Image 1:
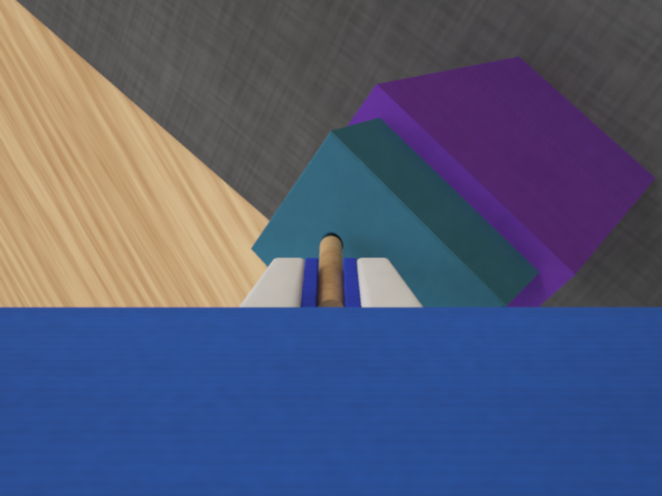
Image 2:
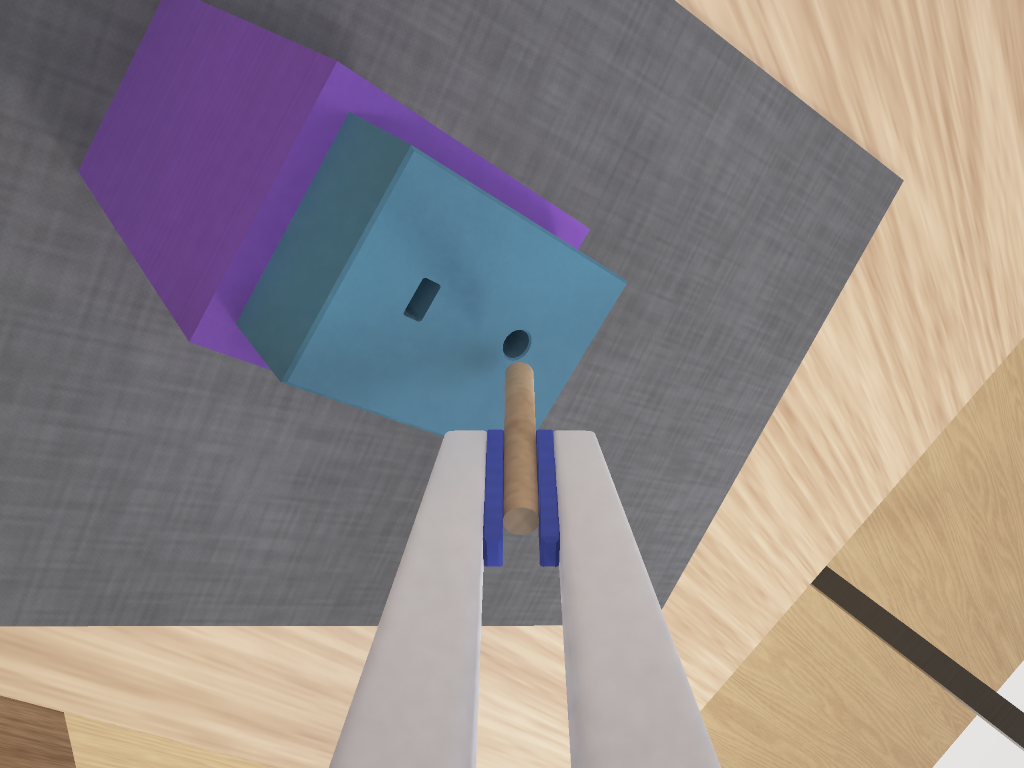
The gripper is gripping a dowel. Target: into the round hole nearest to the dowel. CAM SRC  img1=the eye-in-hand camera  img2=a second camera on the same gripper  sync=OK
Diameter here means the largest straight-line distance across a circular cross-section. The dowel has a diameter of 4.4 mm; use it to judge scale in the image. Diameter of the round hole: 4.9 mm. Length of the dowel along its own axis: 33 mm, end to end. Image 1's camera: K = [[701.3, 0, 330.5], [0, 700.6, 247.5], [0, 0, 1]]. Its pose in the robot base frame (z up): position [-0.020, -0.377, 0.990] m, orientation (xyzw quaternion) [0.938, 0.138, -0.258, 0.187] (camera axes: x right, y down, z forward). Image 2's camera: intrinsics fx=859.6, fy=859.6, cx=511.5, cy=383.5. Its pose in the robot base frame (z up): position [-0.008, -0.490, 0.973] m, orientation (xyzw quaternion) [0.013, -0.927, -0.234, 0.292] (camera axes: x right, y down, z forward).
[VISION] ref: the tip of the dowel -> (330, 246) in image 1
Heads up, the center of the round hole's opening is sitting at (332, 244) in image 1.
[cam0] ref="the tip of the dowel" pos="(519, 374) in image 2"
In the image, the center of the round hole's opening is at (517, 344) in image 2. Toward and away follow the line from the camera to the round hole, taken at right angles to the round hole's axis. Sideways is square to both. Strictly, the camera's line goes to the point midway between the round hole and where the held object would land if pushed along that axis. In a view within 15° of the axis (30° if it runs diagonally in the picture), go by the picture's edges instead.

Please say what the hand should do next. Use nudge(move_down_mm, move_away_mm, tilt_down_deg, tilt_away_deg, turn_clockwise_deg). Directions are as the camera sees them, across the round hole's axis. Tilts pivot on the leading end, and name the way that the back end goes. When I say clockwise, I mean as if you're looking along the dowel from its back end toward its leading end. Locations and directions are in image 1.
nudge(-0.2, 3.5, -16, 29, 0)
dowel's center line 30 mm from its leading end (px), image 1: (330, 304)
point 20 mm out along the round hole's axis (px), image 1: (274, 274)
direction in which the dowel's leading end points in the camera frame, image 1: [0.00, -0.31, 0.95]
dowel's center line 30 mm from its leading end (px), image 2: (520, 504)
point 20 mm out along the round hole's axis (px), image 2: (593, 402)
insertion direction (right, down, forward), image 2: [-0.54, -0.44, 0.72]
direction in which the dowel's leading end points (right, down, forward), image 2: [0.00, -0.54, 0.84]
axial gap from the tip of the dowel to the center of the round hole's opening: 5.4 mm
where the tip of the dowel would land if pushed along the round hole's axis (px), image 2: (500, 359)
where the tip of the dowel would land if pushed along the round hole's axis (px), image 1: (345, 239)
